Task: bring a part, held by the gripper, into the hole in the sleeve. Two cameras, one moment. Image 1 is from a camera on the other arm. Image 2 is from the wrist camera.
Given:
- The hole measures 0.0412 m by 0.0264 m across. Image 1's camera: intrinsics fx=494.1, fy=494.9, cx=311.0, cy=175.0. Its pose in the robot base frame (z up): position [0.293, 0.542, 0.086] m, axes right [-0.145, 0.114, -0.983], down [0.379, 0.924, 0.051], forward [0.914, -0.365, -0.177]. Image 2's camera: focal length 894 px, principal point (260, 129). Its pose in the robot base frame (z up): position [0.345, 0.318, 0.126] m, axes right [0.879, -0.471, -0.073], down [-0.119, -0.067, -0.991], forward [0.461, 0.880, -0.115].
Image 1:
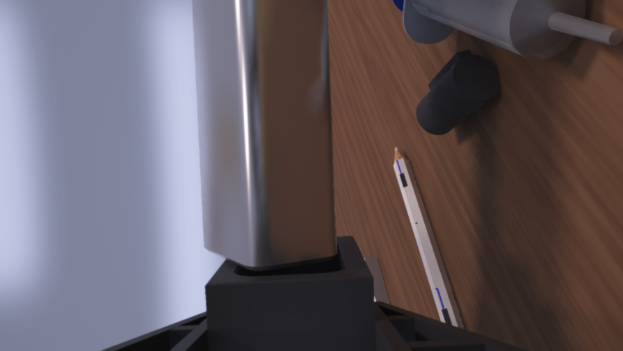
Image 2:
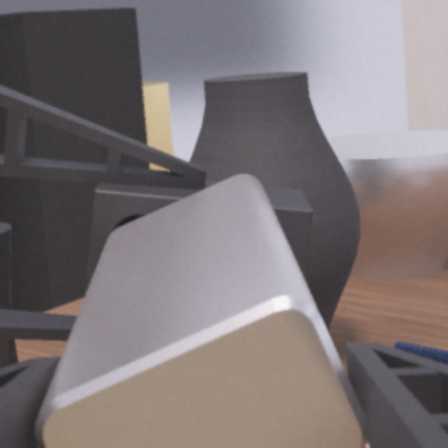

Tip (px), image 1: (266, 253)
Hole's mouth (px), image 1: (293, 255)
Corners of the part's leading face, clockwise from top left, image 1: (204, 249), (274, 240), (338, 258), (255, 272)
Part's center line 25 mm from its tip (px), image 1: (262, 162)
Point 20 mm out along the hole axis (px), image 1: (289, 182)
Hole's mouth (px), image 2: (197, 277)
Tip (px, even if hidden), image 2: (198, 247)
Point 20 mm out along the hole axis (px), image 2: (196, 301)
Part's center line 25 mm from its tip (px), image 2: (199, 277)
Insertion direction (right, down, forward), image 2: [-0.06, -0.11, 0.99]
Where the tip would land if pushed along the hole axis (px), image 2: (198, 247)
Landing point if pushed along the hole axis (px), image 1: (266, 256)

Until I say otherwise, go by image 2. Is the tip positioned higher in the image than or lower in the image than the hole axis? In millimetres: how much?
7.3 mm higher

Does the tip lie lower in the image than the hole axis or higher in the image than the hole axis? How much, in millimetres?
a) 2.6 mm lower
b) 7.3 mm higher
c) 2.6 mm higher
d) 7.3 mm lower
b

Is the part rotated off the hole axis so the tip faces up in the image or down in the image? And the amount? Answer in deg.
0.5° up

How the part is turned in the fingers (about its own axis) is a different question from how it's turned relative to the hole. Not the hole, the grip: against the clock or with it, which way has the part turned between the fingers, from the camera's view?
against

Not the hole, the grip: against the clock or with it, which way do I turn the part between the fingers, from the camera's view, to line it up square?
with

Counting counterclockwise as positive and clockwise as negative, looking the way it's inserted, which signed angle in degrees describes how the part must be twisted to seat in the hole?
-29.8°

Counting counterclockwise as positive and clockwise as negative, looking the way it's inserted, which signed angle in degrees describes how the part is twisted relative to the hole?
29.8°

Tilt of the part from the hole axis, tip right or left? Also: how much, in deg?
0.9° left

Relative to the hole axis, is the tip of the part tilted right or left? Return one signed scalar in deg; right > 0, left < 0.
-0.9
